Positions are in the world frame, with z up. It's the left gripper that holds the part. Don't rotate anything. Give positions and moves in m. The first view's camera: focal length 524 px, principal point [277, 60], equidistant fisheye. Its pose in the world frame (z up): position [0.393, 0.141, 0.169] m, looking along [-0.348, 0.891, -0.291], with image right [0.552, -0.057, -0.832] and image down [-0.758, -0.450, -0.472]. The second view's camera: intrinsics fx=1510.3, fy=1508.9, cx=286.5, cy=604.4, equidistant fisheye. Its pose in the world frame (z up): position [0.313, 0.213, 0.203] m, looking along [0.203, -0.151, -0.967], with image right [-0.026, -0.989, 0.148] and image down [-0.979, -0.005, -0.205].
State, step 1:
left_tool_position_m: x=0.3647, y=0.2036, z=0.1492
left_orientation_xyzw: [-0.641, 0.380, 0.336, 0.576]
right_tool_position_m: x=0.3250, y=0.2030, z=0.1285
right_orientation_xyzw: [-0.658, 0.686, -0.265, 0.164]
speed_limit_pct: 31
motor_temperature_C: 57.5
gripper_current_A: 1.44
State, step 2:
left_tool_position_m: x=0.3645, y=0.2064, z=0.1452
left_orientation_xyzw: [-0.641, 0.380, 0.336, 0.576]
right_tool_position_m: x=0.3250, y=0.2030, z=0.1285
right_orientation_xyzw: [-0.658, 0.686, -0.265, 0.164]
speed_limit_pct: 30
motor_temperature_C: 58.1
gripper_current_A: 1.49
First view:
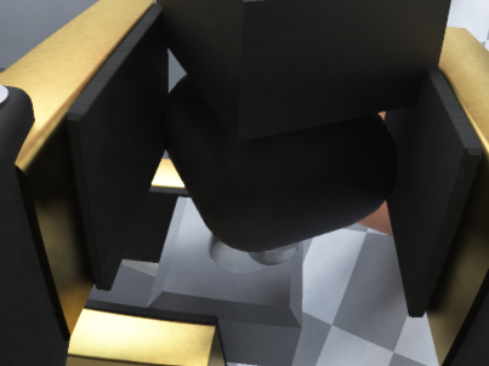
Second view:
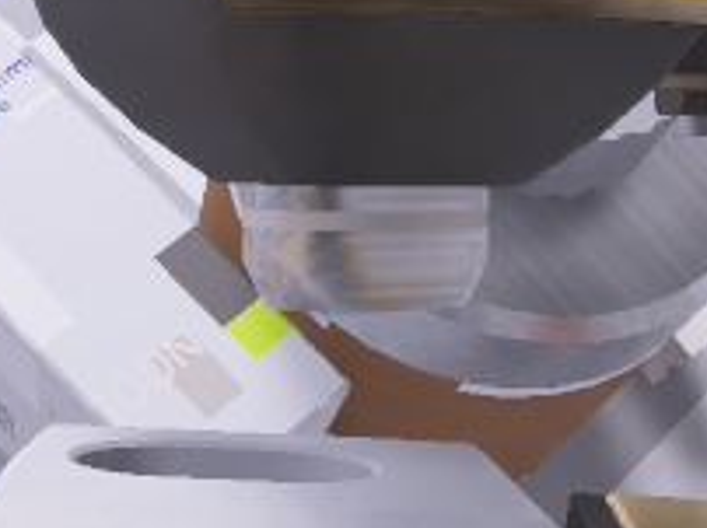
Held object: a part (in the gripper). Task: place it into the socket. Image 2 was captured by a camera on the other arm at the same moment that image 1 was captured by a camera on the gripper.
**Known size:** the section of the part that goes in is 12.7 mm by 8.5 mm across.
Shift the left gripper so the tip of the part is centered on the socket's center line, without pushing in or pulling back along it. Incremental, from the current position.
x=-0.0014, y=0.0071, z=0.0030
